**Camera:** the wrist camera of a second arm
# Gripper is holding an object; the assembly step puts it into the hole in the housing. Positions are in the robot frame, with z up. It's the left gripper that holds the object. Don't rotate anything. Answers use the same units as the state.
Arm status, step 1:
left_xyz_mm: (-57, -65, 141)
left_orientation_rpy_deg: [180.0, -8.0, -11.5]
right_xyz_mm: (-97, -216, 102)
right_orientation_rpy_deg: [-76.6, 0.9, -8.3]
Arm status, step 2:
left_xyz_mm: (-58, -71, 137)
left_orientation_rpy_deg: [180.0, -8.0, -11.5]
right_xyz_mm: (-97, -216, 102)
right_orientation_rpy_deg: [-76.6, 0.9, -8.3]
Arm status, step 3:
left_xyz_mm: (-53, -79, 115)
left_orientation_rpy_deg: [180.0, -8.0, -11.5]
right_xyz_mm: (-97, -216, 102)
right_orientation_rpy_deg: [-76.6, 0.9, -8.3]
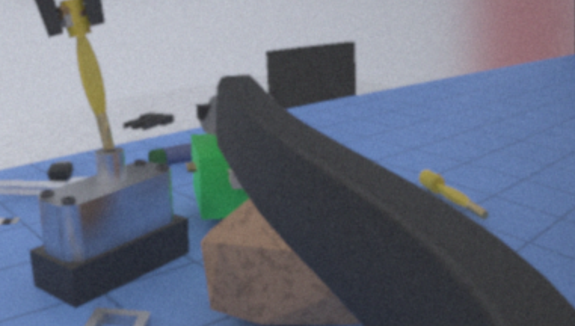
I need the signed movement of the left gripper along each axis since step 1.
(4, -14, -26)
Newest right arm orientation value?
[-76.6, 0.9, -8.3]
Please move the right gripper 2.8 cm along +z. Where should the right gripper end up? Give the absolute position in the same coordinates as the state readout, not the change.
(-97, -216, 130)
